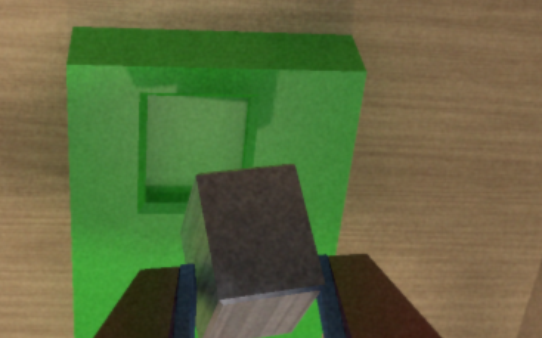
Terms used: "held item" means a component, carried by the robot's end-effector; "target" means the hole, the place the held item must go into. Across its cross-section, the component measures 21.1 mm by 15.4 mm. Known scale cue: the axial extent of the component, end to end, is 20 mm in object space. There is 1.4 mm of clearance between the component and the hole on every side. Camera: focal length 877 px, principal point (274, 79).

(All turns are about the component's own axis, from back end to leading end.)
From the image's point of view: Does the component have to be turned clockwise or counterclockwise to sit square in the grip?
Counterclockwise
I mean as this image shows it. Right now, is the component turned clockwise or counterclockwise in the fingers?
Clockwise
